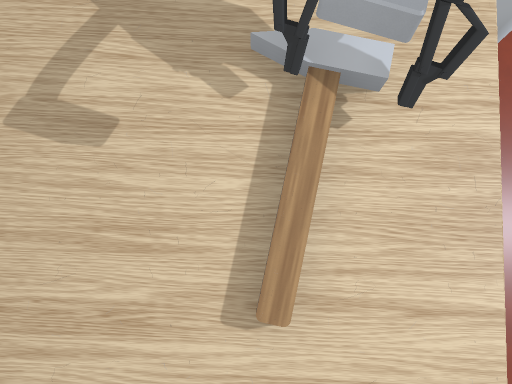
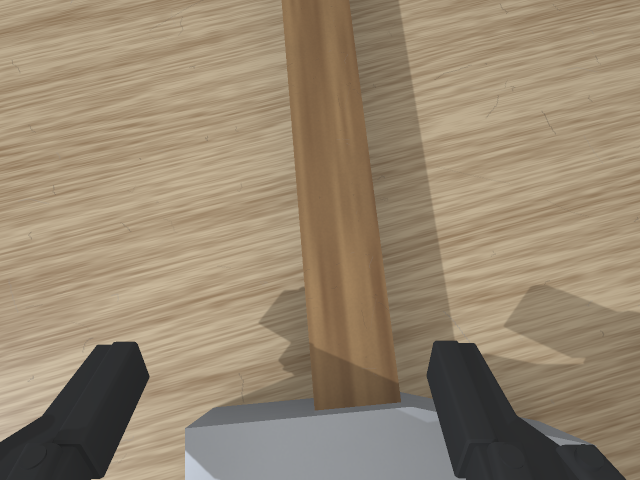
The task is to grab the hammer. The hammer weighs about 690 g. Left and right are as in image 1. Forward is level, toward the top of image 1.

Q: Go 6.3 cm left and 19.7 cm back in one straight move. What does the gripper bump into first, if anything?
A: Nothing
